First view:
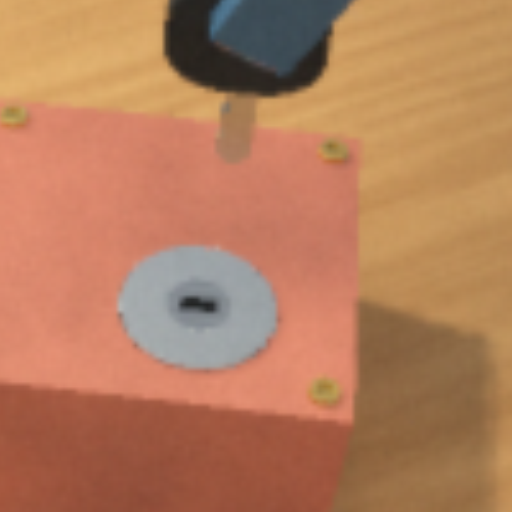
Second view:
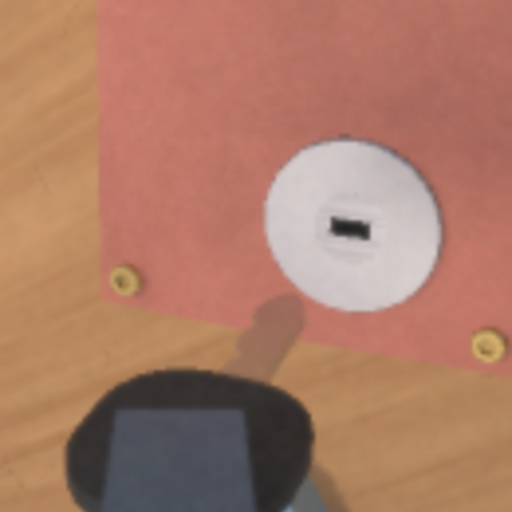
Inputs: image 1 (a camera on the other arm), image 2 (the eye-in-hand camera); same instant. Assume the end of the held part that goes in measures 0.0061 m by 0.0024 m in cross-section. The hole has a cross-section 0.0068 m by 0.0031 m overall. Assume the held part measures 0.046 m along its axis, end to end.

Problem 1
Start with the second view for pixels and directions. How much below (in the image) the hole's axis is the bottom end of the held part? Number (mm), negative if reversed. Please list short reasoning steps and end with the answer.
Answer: Tip at [291, 301], hole at [350, 228]
Gap along the axis ≈ 35.4 mm
Pushed straight in, it lands at [365, 211]
Its miss has a component of 19.1 px toward the top of the picture
Scale that way ≈ 5.84 px/mm
Offset = 19.1 / 5.84 = 3.3 mm
Final answer: -3.3
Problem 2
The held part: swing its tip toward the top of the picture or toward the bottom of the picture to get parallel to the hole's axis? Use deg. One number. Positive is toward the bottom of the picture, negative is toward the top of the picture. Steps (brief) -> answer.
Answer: Tip at [291, 301]
20 mm back along its center line: [234, 386]
If it were straight, that would be at [235, 366]
The difference has a component of 20.5 px toward the bottom of the picture
At about 7.22 px/mm, that's 20.5 / 7.22 = 2.8 mm
Its rear end leans asin(2.8 / 20) = 8° that way, so its tip points toward the top of the picture
Final answer: 8
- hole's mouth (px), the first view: [198, 304]
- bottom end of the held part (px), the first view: [231, 159]
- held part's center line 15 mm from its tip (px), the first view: [238, 105]
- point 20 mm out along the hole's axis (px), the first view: [208, 231]
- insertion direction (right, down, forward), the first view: [0.02, 0.53, 0.84]
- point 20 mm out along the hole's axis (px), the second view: [310, 276]
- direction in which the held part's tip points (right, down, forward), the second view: [0.44, -0.34, 0.83]
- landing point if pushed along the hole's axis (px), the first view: [212, 292]
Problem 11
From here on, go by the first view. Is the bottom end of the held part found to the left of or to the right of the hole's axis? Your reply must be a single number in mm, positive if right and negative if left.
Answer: 2.3
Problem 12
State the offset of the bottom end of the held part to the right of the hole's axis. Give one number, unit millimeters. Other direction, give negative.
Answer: 2.3
